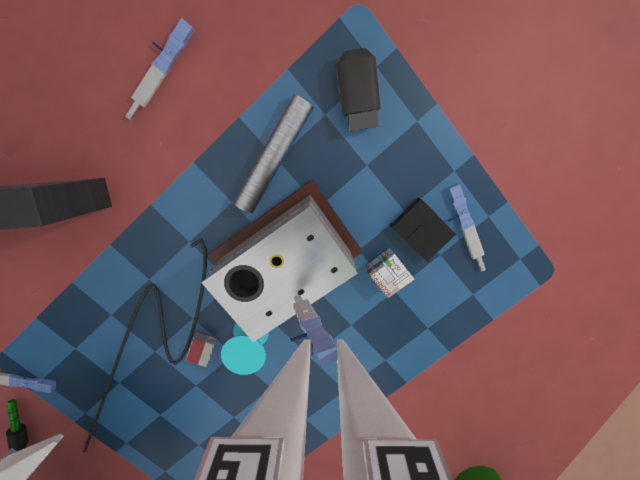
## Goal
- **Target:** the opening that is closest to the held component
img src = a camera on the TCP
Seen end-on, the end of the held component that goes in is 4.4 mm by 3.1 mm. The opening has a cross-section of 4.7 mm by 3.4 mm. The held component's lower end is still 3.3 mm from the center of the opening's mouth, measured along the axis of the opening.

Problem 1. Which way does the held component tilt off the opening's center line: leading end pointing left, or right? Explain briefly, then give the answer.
Leading end at (297, 297)
50 mm back along its center line: (315, 332)
If it were straight, that would be at (293, 345)
The difference has a component of 21.1 px right
At about 2.2 px/mm, that's 21.1 / 2.2 = 9.6 mm
Its rear end leans asin(9.6 / 50) = 11° that way, so its leading end points left
Answer: left
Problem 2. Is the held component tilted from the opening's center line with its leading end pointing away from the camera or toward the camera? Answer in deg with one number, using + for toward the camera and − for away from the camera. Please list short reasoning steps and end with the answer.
Leading end at (297, 297)
50 mm back along its center line: (315, 332)
If it were straight, that would be at (293, 345)
The difference has a component of 13.3 px toward the camera
At about 1.95 px/mm, that's 13.3 / 1.95 = 6.8 mm
Its rear end leans asin(6.8 / 50) = 8° that way, so its leading end points away from the camera
Answer: -8
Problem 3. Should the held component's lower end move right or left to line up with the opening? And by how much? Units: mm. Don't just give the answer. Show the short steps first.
Leading end at (297, 297), opening at (301, 292)
Gap along the axis ≈ 3.3 mm
Pushed straight in, it lands at (297, 295)
Its miss has a component of 3.1 px left
Scale that way ≈ 1.64 px/mm
Offset = 3.1 / 1.64 = 1.9 mm
Answer: right, 1.9 mm
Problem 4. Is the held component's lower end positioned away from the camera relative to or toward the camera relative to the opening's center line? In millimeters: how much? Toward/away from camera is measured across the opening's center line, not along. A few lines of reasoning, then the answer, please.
Leading end at (297, 297), opening at (301, 292)
Gap along the axis ≈ 3.3 mm
Pushed straight in, it lands at (297, 295)
Its miss has a component of 3.2 px away from the camera
Scale that way ≈ 1.5 px/mm
Offset = 3.2 / 1.5 = 2.1 mm
Answer: away, 2.1 mm
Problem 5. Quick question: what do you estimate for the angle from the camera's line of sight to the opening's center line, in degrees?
25°
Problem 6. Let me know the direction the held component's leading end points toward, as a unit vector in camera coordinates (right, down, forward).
[-0.23, -0.14, 0.96]
